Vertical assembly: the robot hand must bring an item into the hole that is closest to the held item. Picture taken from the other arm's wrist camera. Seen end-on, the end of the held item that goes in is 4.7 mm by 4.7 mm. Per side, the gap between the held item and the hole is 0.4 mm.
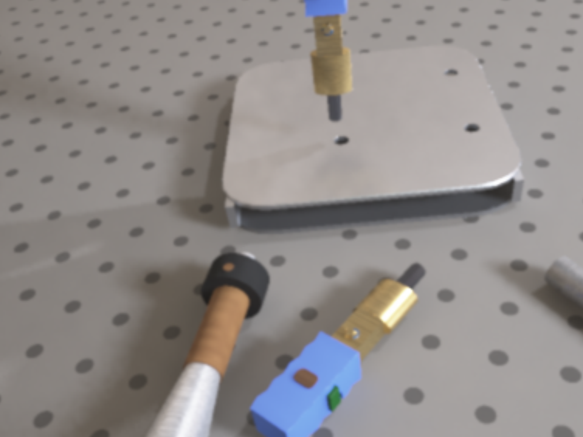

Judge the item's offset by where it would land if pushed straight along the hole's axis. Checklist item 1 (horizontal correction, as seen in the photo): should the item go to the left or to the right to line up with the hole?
Right
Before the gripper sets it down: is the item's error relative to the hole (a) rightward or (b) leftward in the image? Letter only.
b
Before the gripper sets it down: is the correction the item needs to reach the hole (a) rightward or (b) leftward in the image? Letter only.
a
